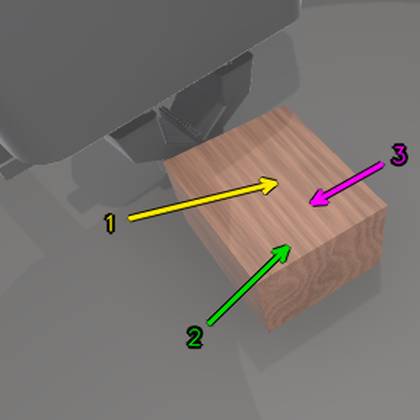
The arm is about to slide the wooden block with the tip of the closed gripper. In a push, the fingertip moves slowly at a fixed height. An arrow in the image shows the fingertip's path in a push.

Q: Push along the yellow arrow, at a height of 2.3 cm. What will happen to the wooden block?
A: It slides, and turns clockwise by about 30° (seen from above).
